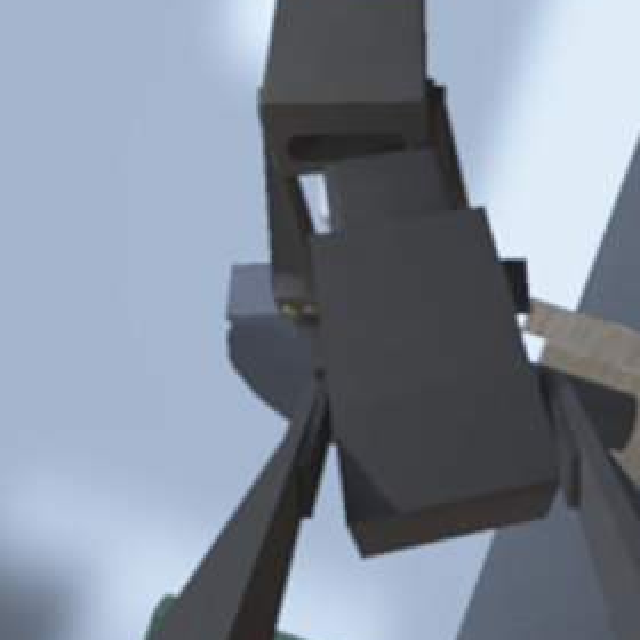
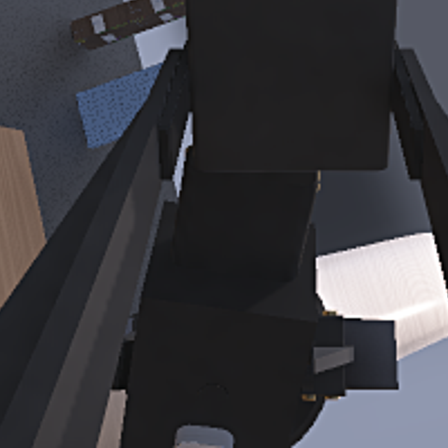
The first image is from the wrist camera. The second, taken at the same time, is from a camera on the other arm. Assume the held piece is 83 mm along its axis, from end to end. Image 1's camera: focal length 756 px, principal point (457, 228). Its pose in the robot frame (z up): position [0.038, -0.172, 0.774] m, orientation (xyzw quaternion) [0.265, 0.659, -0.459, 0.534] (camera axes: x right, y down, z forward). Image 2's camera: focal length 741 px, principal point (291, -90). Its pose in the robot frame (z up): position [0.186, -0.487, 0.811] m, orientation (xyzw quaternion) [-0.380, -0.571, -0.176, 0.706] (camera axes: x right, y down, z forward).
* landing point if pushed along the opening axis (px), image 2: (252, 137)
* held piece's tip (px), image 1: (383, 167)

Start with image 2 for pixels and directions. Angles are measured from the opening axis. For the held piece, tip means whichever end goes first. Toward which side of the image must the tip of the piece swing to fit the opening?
Left

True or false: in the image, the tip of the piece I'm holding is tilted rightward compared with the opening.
True
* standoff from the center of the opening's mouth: 6.3 mm
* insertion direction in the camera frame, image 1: [-0.04, -0.82, 0.56]
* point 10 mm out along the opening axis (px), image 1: (347, 182)
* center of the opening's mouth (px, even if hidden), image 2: (292, 139)
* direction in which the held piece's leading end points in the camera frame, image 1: [-0.21, -0.81, 0.55]
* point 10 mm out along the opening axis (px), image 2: (292, 179)
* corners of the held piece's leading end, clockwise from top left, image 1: (323, 163), (438, 145), (439, 170), (328, 188)
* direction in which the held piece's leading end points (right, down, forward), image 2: [0.17, -0.93, -0.32]

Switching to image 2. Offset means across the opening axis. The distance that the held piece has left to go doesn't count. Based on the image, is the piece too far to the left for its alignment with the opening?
Yes

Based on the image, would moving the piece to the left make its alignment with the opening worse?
Yes
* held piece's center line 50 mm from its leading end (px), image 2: (219, 337)
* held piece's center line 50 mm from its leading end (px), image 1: (421, 354)

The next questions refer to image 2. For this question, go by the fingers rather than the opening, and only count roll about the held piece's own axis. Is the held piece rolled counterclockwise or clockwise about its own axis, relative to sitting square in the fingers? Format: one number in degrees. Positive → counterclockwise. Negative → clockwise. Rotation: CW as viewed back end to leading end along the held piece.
0
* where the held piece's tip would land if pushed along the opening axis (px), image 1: (383, 147)
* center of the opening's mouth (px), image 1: (349, 149)
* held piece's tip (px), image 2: (253, 162)

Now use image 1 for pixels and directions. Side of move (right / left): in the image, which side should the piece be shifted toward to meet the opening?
Left
